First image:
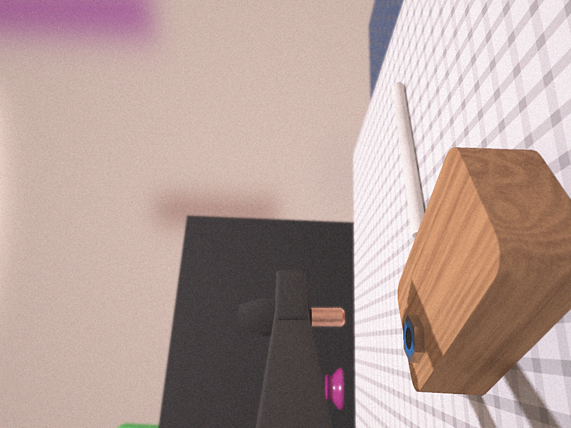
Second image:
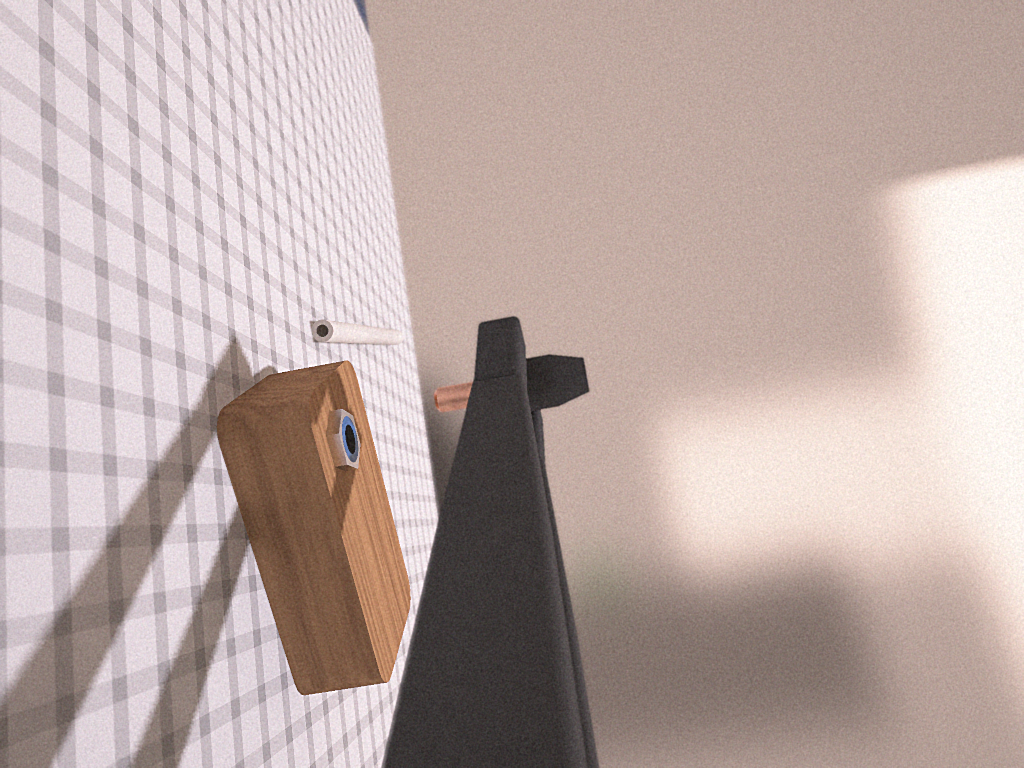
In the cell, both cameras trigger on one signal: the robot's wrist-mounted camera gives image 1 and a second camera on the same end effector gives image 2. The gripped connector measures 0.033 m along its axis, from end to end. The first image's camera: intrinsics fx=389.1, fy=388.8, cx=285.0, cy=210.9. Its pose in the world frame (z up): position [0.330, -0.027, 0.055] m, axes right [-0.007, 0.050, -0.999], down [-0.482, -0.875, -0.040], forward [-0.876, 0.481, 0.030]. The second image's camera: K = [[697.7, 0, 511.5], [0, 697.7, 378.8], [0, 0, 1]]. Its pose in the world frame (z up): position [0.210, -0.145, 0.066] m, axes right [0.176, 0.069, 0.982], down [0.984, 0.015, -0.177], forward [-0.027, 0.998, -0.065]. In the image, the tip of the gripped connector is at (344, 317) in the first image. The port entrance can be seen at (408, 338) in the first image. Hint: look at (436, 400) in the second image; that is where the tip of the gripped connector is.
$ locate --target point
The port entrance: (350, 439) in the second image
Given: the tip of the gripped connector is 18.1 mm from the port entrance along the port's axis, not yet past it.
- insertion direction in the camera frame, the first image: [1.00, 0.04, -0.03]
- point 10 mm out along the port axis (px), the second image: (396, 430)
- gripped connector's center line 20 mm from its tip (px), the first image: (279, 317)
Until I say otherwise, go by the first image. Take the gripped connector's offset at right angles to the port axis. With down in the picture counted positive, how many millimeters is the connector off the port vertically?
-5.2 mm
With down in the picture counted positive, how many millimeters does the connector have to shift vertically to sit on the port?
5.2 mm
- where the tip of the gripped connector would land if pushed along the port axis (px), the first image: (402, 319)
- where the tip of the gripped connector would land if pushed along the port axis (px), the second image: (355, 415)
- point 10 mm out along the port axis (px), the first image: (374, 336)
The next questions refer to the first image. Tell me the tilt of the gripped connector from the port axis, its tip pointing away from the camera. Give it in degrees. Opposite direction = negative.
1.0
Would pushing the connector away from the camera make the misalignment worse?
Yes
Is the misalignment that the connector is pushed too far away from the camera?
Yes
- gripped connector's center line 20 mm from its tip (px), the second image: (527, 384)
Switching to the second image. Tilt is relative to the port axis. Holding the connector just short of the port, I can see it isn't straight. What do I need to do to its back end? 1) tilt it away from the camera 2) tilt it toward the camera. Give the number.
1
